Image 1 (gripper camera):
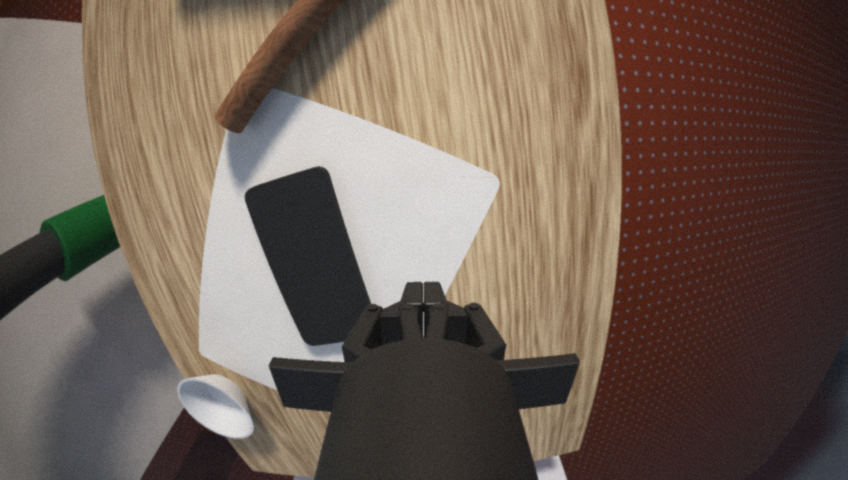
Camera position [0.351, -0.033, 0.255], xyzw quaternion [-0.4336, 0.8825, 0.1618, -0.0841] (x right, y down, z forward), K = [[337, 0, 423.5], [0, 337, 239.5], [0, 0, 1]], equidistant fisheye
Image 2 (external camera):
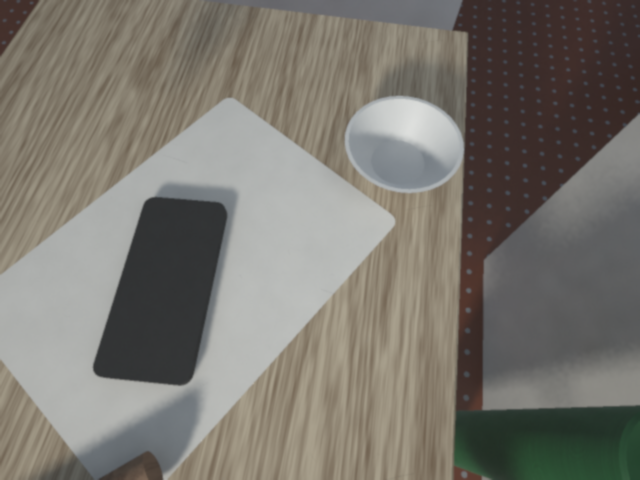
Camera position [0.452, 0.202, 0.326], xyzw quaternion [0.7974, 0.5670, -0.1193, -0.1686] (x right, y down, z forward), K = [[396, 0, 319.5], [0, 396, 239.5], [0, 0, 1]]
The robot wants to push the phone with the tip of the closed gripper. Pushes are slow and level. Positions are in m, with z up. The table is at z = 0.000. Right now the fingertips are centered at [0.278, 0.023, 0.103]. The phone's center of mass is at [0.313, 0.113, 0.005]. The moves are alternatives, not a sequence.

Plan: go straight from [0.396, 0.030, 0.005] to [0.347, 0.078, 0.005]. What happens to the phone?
It slides along with almost no turn.

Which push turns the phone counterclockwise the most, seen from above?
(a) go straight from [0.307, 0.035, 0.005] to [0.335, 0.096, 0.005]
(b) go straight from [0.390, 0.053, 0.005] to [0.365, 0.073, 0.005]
(a)

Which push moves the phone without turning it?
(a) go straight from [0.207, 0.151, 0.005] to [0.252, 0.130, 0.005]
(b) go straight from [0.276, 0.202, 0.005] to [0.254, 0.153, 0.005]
(a)

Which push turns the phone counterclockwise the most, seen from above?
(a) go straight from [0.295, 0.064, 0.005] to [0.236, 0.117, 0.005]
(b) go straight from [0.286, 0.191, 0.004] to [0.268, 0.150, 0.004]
(b)

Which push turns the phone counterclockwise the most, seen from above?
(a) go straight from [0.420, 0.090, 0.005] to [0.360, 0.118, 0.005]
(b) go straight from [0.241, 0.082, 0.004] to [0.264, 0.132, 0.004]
(a)
